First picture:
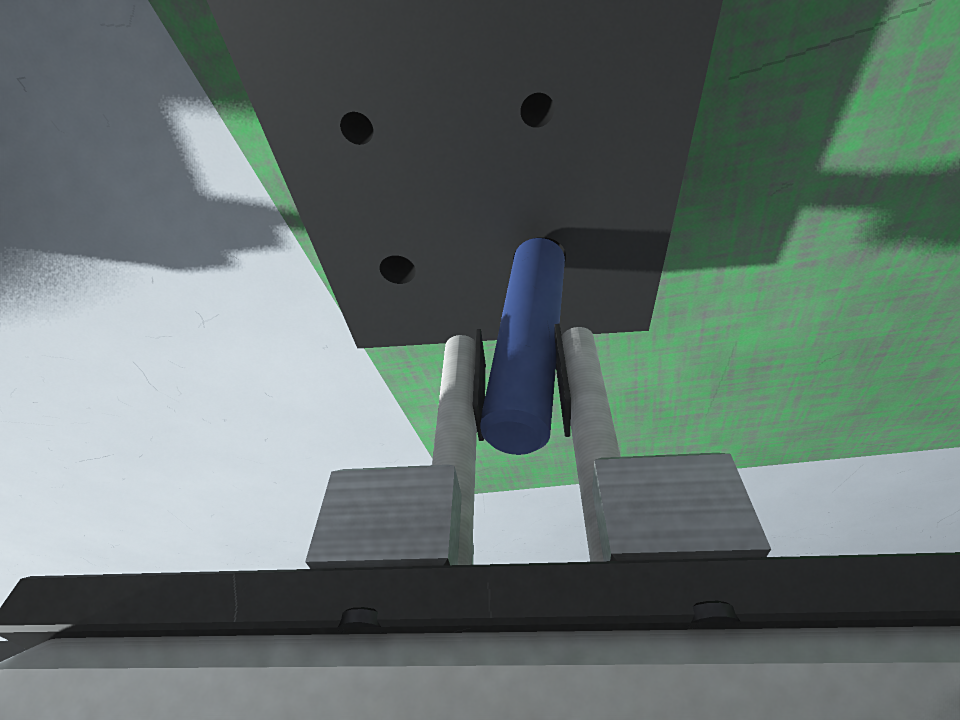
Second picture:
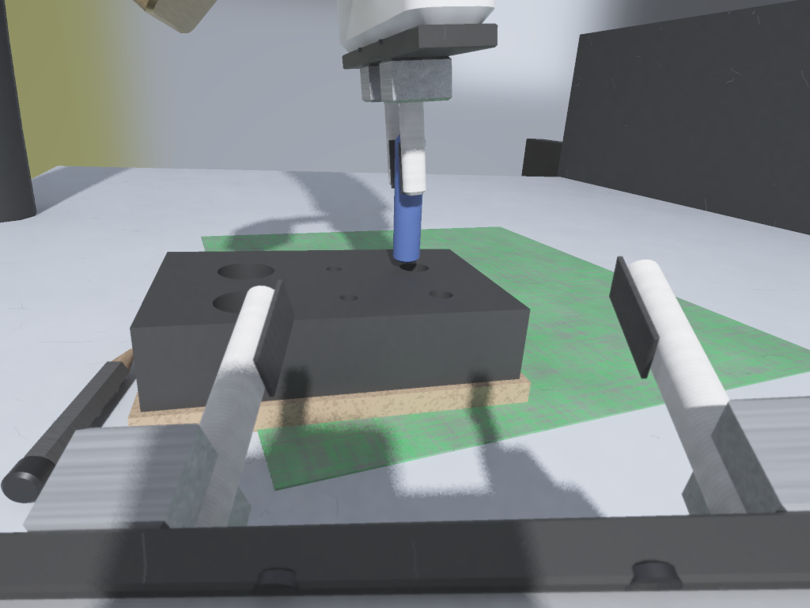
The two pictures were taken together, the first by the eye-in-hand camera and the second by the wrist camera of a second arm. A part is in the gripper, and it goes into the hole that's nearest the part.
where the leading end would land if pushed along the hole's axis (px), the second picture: (405, 267)
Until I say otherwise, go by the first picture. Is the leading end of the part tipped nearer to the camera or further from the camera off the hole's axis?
further
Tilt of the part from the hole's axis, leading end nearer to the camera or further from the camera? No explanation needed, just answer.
further
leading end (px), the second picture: (406, 258)
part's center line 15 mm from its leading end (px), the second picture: (407, 226)
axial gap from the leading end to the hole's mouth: 4 mm
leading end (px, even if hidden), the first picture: (539, 256)
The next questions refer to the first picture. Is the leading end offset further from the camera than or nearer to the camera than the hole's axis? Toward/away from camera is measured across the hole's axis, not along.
nearer
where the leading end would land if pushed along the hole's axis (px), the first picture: (538, 246)
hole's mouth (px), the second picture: (414, 267)
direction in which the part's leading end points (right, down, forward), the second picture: [-0.03, 0.87, 0.50]
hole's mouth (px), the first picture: (539, 259)
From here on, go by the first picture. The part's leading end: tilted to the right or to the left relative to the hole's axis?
right
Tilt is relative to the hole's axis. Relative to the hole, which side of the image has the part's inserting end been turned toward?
Right
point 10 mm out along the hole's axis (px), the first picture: (542, 286)
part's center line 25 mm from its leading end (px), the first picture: (529, 327)
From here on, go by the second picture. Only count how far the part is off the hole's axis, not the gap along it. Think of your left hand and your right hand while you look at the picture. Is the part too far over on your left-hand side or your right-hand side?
It's too far over on the left-hand side.
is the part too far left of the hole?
yes
